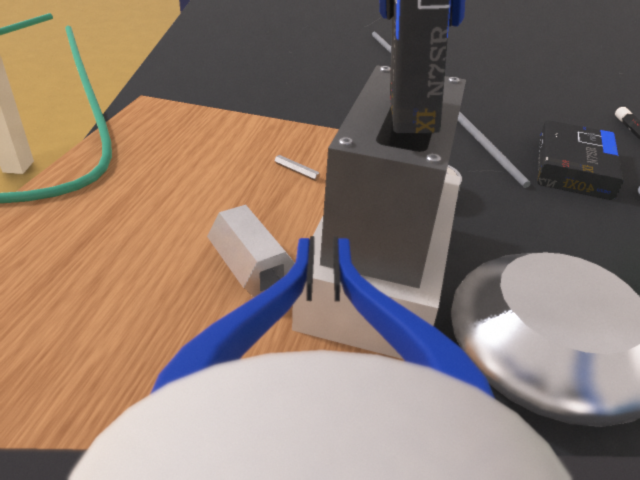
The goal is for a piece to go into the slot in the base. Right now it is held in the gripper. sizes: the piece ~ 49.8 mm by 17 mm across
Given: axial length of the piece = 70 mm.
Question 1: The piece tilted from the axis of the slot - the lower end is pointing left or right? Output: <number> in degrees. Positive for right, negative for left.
+7
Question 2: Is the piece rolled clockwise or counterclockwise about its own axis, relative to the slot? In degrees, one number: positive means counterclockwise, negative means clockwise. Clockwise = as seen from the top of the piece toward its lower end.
+12
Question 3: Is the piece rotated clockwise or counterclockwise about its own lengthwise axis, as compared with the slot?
Counterclockwise
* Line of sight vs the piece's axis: 72°
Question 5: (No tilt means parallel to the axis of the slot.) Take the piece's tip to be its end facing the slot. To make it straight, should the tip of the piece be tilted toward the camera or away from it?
The tip should be tilted 6° away from the camera.
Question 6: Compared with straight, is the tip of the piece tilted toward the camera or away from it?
The tip is tilted 6° toward the camera.
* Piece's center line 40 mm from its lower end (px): [418, 4]
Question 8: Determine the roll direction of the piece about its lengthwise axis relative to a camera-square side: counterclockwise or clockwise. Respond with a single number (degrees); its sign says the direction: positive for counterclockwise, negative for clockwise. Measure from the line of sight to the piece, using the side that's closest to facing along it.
+5
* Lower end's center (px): [412, 112]
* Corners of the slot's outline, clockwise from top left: [397, 90], [442, 98], [426, 153], [373, 143]
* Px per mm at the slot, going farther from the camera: 1.1
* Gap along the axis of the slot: 4.7 mm
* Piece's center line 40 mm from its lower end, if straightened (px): [430, 8]
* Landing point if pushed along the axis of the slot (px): [411, 122]
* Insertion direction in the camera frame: [-0.05, 0.78, 0.62]
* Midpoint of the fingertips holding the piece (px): [420, 20]
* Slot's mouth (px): [410, 119]
